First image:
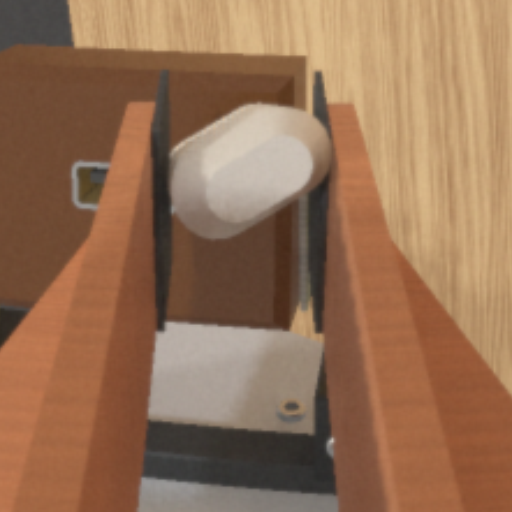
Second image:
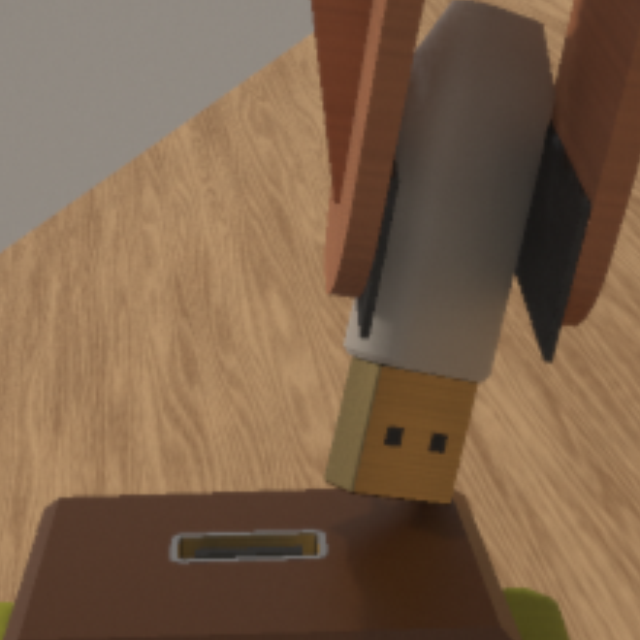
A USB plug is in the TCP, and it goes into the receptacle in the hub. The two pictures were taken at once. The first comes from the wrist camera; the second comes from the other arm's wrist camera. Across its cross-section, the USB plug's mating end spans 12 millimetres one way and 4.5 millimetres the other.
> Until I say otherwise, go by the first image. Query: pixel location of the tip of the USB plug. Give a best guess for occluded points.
(220,149)

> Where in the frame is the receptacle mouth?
(124,188)

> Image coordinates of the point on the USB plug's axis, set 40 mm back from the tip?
(253,174)

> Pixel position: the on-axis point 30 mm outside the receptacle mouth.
(47,266)

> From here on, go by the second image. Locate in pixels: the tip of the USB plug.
(387,494)

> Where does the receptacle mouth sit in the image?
(248,546)

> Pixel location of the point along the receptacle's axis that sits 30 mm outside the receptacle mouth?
(236,214)

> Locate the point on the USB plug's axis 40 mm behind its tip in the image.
(485,68)

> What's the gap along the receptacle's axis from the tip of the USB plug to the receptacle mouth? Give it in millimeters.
2 mm

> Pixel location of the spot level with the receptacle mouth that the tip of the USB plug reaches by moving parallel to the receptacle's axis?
(387,514)

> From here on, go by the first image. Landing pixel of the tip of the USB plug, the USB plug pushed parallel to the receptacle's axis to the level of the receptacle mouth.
(223,145)

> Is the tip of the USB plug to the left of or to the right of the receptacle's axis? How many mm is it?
right, 13 mm

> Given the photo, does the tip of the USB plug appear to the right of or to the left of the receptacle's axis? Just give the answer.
right

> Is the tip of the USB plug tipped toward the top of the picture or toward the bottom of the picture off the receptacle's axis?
down

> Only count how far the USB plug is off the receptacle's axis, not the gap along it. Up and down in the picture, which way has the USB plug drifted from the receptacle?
Up

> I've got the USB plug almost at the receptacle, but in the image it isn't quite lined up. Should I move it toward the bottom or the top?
bottom

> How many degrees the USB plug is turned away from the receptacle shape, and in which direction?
31° counterclockwise

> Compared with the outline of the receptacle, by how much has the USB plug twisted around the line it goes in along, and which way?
Anticlockwise, 31°.

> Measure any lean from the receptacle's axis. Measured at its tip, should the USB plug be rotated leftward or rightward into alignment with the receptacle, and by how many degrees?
Rightward, 15°

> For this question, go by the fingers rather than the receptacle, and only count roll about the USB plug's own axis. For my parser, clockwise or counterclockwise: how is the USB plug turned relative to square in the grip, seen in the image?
counterclockwise

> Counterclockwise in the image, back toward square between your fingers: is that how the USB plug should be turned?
No

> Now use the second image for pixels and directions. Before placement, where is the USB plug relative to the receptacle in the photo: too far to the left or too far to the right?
It's too far to the right.

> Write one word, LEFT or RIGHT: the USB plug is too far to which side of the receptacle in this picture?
RIGHT

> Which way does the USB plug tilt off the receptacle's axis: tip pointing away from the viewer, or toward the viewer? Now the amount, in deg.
toward, 12 degrees

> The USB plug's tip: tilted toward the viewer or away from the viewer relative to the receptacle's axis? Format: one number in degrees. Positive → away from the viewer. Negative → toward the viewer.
-12
